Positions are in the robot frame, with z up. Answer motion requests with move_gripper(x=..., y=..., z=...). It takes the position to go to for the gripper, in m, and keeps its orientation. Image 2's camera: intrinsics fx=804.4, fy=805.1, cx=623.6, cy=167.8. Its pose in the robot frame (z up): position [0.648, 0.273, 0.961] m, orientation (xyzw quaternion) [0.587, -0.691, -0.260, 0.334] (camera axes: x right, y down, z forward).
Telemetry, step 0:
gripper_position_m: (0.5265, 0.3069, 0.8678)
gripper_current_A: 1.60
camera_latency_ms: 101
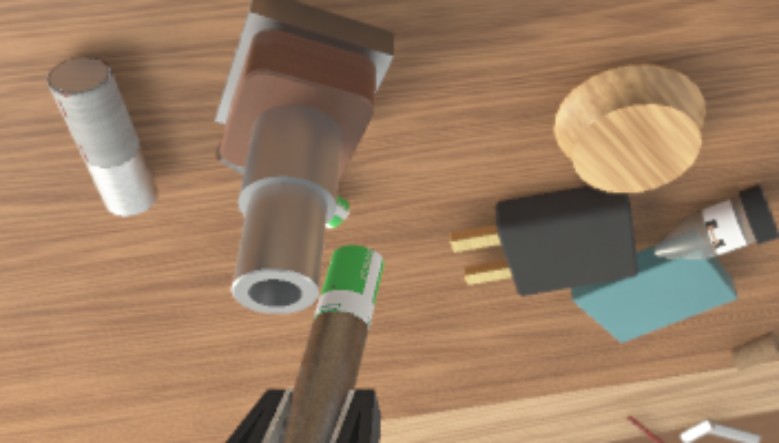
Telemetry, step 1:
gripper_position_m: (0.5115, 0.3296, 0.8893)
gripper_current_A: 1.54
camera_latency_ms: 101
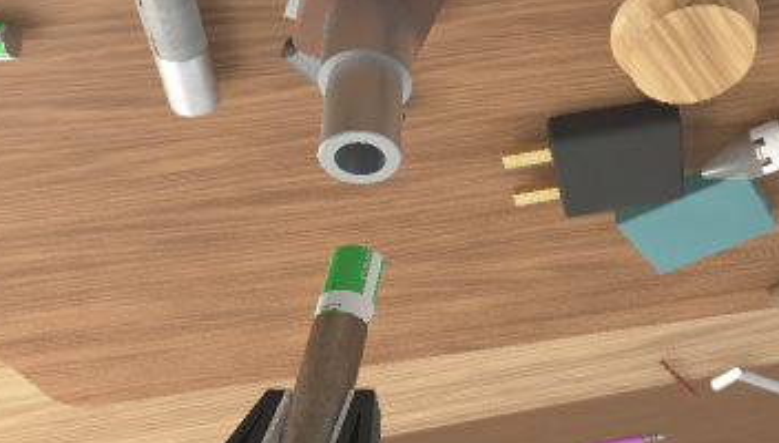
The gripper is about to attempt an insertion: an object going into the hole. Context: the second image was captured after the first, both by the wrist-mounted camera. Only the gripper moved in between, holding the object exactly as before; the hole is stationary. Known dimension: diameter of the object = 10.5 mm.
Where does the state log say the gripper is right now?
(0.5115, 0.3296, 0.8893)
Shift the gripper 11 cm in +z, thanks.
move_gripper(x=0.5115, y=0.3296, z=0.9993)
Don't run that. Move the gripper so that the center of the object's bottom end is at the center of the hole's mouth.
move_gripper(x=0.5145, y=0.3297, z=0.8642)
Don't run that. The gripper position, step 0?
(0.5265, 0.3069, 0.8678)
